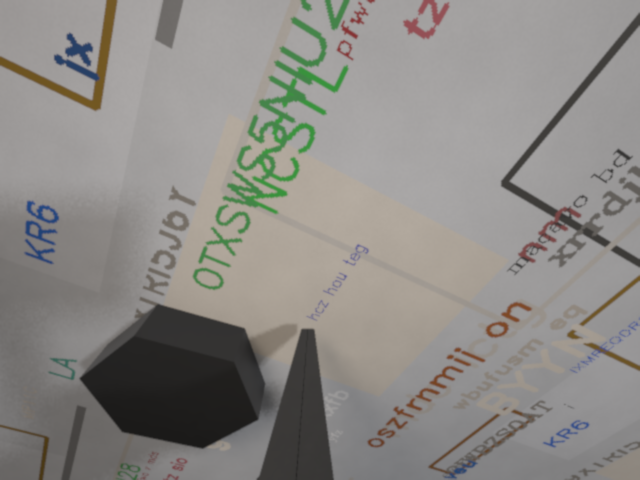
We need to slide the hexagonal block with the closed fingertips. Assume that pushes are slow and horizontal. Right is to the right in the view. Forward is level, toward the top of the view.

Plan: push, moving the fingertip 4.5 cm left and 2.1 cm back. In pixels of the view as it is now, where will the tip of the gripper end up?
(216, 364)

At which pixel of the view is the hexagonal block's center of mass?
(182, 381)

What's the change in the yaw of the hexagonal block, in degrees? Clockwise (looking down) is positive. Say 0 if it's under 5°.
0

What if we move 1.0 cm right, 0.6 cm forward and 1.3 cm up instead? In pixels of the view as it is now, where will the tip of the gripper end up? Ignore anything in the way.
(330, 345)

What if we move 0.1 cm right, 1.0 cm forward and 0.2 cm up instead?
(309, 318)
